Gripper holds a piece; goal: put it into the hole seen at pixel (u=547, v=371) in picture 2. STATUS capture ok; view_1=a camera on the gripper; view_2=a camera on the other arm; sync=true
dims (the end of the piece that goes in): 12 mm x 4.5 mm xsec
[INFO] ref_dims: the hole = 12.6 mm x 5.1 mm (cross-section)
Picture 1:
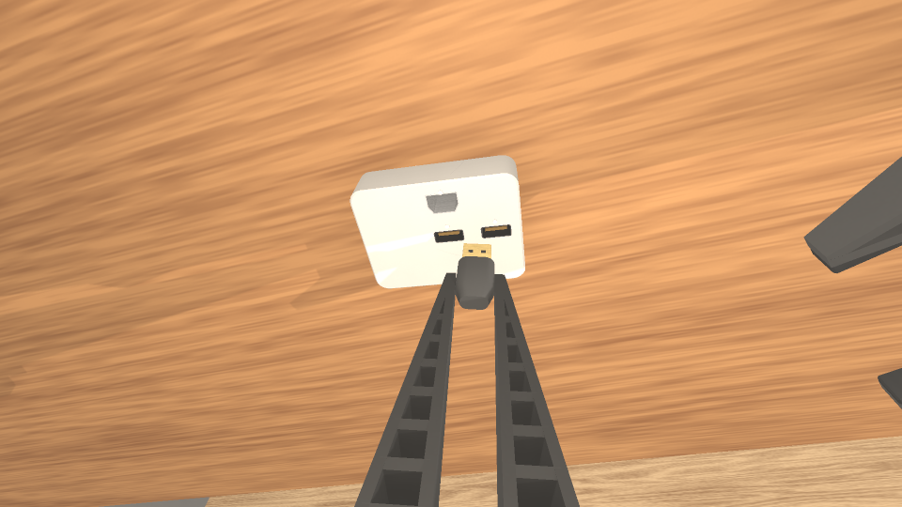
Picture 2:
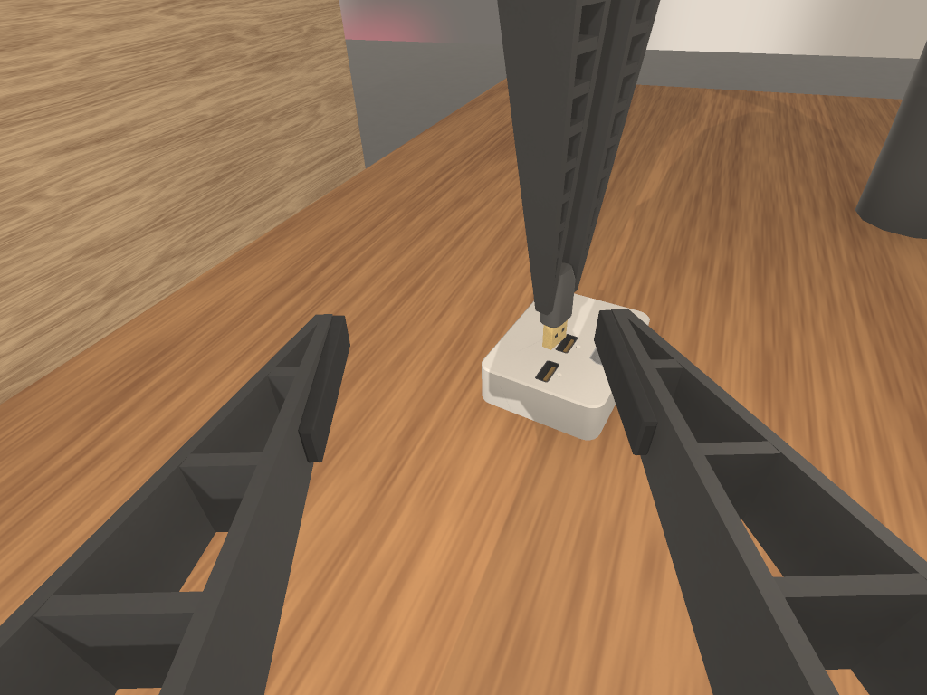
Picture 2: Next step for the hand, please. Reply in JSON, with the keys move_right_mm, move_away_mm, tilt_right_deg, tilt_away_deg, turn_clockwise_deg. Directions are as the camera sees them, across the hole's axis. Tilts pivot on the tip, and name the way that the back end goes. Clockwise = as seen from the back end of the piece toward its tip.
{"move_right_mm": -1.8, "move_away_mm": -8.4, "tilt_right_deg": 0, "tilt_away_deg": -2, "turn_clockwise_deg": -9}

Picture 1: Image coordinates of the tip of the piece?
(477, 247)

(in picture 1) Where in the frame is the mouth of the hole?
(496, 231)

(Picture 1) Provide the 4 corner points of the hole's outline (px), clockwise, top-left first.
(481, 228), (509, 225), (510, 234), (482, 237)

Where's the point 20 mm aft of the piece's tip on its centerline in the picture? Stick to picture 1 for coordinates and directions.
(475, 277)

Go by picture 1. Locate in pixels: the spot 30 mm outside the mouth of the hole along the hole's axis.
(497, 272)

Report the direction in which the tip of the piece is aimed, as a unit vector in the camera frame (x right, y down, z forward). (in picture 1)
[0.09, -0.60, 0.80]

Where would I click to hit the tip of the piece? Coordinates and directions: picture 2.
(554, 341)

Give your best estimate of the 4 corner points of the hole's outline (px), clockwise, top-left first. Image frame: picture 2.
(547, 360), (558, 364), (546, 382), (535, 378)

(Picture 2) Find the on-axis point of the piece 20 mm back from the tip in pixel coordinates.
(557, 301)

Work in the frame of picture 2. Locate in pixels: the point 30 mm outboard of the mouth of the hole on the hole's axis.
(552, 313)

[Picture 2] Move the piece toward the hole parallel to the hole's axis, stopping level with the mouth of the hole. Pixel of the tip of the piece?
(552, 358)

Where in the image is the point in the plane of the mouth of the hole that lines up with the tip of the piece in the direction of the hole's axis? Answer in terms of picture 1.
(477, 235)

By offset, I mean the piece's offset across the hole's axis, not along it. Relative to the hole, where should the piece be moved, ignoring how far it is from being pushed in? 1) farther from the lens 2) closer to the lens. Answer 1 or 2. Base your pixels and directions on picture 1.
2

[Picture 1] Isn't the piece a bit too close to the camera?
No
